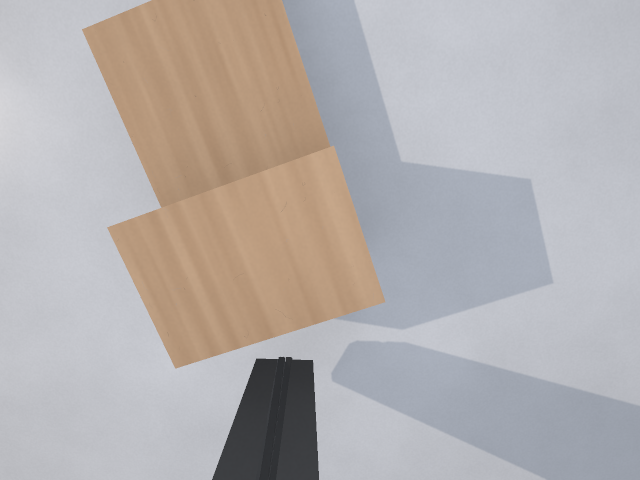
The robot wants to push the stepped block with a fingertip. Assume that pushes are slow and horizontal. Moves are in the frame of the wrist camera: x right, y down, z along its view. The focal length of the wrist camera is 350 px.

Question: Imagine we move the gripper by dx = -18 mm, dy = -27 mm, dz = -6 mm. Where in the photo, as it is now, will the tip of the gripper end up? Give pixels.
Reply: (221, 286)

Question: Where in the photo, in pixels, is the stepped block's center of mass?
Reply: (248, 193)

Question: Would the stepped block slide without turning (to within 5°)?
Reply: No.

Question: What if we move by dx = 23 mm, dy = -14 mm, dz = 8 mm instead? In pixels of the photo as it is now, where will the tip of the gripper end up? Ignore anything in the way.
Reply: (359, 321)

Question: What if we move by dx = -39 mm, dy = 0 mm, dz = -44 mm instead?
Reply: (34, 472)

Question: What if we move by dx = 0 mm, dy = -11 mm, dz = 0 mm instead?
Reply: (286, 338)
